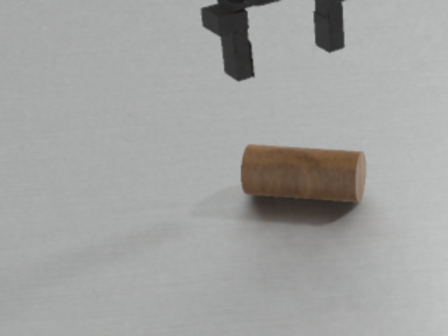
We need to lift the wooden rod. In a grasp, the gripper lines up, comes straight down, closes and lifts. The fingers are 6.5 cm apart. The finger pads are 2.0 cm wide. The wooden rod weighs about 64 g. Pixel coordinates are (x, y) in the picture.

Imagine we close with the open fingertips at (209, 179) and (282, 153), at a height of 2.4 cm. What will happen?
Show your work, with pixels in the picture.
Way in: a finger hits the wooden rod at (288, 149).
Answer: A finger hits the wooden rod on the way in.
